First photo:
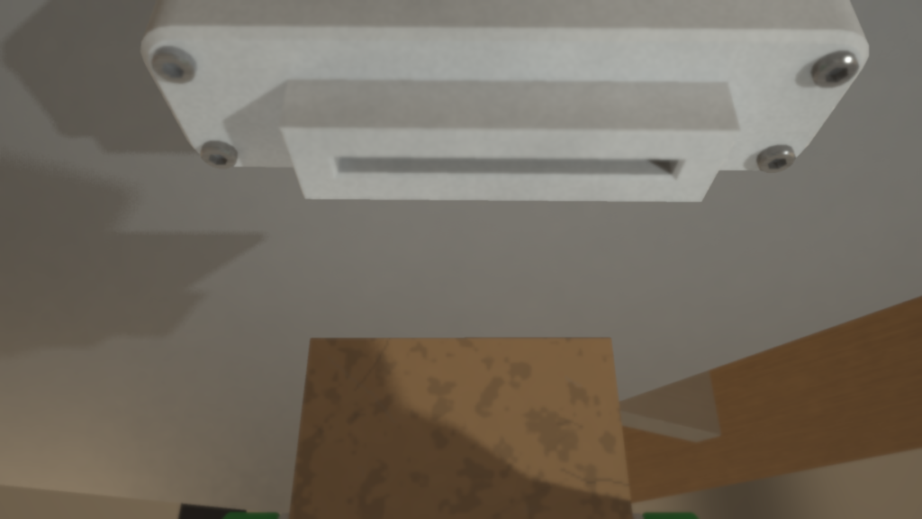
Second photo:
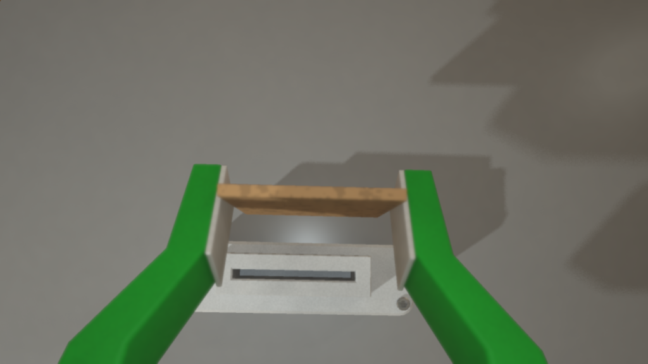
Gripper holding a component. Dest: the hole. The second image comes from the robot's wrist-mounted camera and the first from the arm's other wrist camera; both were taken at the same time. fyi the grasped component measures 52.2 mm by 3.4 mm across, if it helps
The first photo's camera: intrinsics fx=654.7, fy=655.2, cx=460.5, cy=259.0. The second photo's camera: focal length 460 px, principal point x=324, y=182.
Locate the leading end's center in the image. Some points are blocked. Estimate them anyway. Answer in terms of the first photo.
x=460, y=340
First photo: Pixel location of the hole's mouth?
x=505, y=169
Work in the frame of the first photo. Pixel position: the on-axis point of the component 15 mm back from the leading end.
x=460, y=426
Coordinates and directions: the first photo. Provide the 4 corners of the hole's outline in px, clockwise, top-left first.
x=333, y=159, x=680, y=162, x=672, y=178, x=337, y=175
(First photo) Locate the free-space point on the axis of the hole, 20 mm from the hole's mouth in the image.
x=509, y=283
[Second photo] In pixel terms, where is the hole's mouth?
x=294, y=275
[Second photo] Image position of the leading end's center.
x=312, y=211
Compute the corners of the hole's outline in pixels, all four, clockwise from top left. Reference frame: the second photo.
x=232, y=268, x=355, y=271, x=355, y=281, x=231, y=278
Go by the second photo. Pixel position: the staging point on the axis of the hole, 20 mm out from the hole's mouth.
x=292, y=278
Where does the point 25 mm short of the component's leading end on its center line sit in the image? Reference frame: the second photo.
x=312, y=205
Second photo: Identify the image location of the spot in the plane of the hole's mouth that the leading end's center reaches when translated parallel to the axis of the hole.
x=311, y=214
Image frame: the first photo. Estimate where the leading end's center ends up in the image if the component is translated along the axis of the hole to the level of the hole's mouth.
x=461, y=253
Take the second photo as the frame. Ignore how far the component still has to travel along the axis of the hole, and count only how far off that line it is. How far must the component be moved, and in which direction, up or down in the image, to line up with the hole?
25.8 mm down
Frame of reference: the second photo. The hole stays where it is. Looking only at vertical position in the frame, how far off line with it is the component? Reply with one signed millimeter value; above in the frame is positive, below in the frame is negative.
+25.8 mm
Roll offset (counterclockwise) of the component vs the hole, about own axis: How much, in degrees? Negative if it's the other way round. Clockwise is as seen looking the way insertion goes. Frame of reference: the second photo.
0
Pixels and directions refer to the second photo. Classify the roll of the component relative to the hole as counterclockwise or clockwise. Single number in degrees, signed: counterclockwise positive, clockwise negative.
0
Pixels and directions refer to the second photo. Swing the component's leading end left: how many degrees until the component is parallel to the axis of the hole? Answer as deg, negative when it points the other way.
1
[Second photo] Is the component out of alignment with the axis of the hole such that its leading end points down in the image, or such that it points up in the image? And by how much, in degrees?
1° down
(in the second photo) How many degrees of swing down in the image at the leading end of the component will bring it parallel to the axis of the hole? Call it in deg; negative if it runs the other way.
-1
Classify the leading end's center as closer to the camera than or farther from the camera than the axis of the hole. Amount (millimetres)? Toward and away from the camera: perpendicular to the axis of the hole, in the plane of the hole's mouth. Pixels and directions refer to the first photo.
25.8 mm farther
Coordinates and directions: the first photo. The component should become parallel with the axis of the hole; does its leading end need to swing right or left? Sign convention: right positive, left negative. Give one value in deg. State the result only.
1
